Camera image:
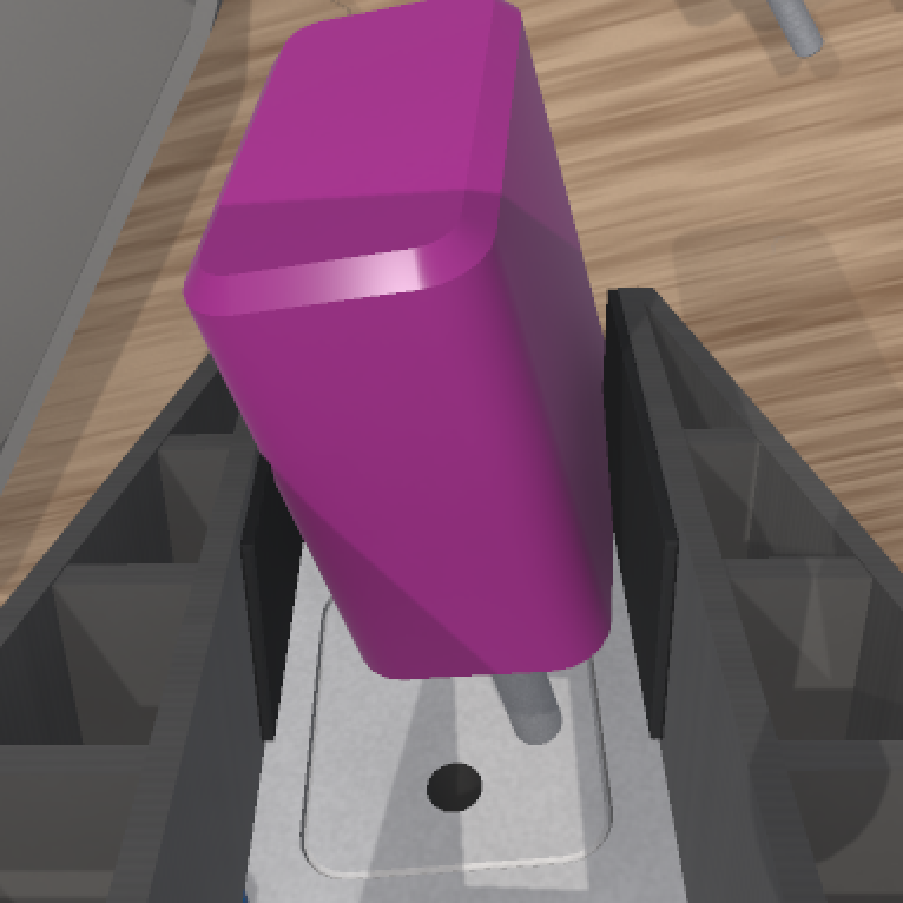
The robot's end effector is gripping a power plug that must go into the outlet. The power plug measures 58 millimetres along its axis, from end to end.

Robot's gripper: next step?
Swing the power plug's rear end 8° to the right and 4° further from the camera, pivoting on its leading end. Roll it 7° anticlockwise, as seen from its rear end. Shift the power plug 10 mm to the left and 3 mm further from the camera. Then guide it straight in.

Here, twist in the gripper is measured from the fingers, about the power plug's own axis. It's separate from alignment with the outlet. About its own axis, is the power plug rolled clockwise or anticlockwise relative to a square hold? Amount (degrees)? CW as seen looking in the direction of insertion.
6° clockwise

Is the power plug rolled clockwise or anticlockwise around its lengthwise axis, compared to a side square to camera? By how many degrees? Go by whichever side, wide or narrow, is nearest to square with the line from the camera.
19° clockwise
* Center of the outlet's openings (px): (453, 703)
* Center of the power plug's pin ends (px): (543, 632)
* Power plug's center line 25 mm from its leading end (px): (479, 450)
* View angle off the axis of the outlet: 39°
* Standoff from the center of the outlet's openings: 12 mm
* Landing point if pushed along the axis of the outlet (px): (554, 717)
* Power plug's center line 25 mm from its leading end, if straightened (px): (518, 425)
